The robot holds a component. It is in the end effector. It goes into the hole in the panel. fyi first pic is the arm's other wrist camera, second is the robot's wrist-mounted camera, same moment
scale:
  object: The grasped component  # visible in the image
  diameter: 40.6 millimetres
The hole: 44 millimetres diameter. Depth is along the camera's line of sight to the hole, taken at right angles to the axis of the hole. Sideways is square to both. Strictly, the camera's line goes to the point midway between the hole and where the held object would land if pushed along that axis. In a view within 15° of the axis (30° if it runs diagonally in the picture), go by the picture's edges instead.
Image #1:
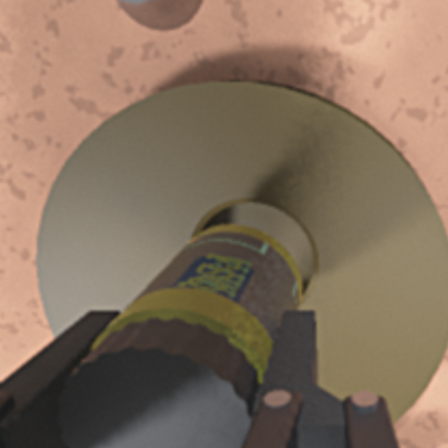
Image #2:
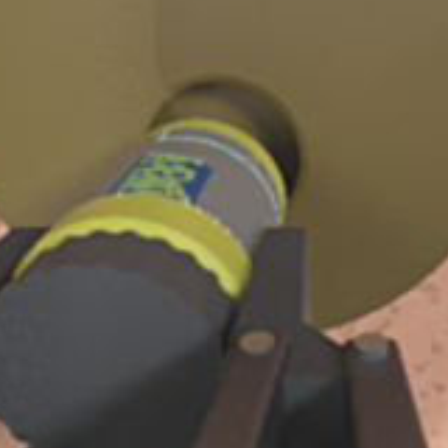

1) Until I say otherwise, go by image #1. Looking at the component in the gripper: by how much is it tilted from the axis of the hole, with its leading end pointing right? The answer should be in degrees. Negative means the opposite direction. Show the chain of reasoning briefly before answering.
Leading end at x=240, y=283
50 mm back along its center line: x=195, y=364
If it were straight, that would be at x=197, y=361
The difference has a component of 0.3 px left
At about 4.29 px/mm, that's 0.3 / 4.29 = 0.1 mm
Its back end leans asin(0.1 / 50) = 0° that way
Answer: 0
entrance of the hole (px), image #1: x=254, y=262
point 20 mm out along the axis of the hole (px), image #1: x=243, y=282
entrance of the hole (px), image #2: x=222, y=159
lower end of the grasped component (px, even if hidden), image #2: x=204, y=196
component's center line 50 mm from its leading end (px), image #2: x=150, y=294
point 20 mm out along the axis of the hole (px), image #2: x=207, y=184
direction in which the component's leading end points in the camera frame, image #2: [-0.01, -0.40, 0.92]
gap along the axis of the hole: 24.0 mm
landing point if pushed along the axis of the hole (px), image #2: x=222, y=164
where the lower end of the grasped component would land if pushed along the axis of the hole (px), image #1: x=253, y=258
